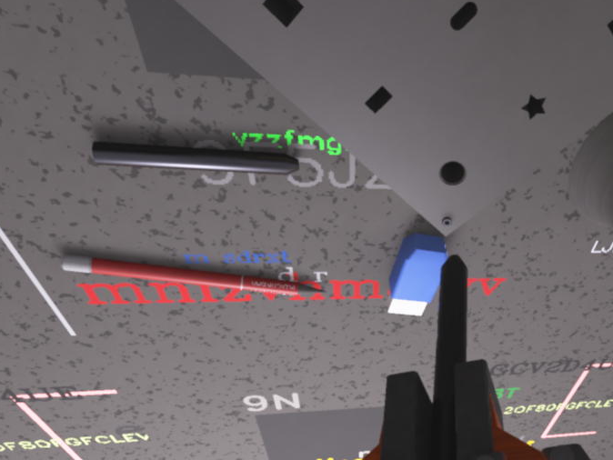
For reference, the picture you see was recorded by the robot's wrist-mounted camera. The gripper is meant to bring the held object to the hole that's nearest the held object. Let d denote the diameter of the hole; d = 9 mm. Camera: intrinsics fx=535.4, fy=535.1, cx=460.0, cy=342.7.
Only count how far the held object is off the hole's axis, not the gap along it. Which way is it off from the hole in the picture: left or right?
Left
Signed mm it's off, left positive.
1.9 mm
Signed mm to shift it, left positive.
-1.9 mm
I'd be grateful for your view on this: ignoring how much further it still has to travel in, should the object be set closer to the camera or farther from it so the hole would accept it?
closer
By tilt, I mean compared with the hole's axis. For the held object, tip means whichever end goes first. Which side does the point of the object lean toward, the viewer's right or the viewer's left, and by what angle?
The viewer's right, 5°
